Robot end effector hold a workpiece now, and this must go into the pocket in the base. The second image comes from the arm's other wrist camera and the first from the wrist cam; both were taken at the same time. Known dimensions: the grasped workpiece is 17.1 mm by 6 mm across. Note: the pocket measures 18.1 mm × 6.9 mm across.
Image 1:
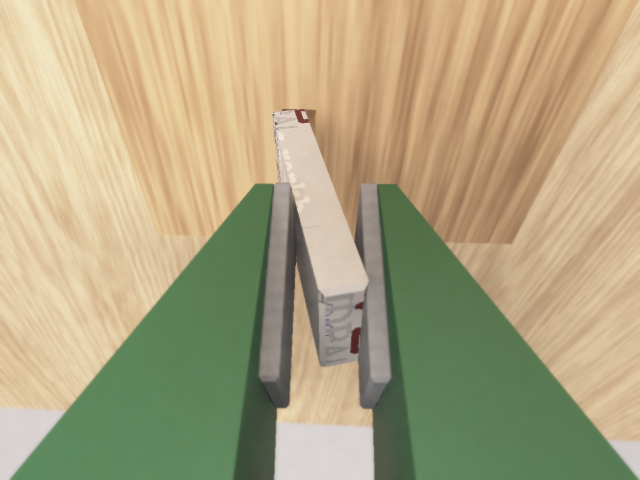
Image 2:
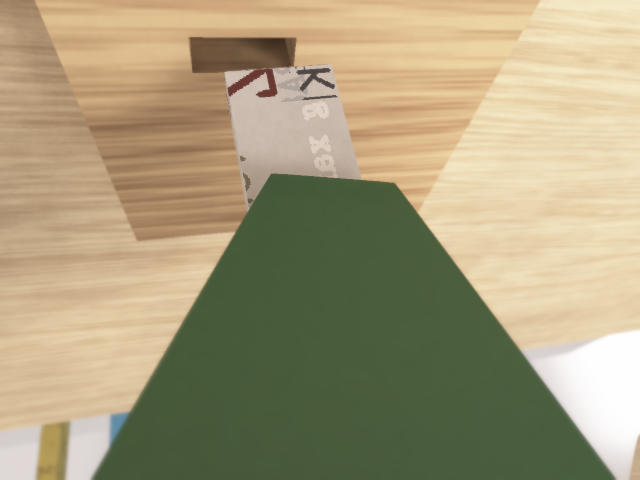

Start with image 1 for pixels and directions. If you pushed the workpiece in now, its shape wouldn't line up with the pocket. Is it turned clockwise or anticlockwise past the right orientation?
It's turned anticlockwise past it.

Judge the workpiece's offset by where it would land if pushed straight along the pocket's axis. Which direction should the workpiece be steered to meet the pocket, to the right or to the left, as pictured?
It should be steered to the right.

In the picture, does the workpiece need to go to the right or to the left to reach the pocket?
It needs to go to the right.

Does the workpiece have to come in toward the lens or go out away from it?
out

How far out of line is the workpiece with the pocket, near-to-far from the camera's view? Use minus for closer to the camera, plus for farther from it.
-4.5 mm

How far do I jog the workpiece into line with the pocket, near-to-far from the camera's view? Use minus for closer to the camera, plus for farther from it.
+4.5 mm

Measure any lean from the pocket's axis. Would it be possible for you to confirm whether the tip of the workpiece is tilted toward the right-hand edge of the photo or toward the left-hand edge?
It is tilted toward the left-hand edge.

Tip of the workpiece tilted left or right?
Left

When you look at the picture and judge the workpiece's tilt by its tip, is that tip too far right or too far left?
The tip is too far left.

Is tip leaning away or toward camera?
away
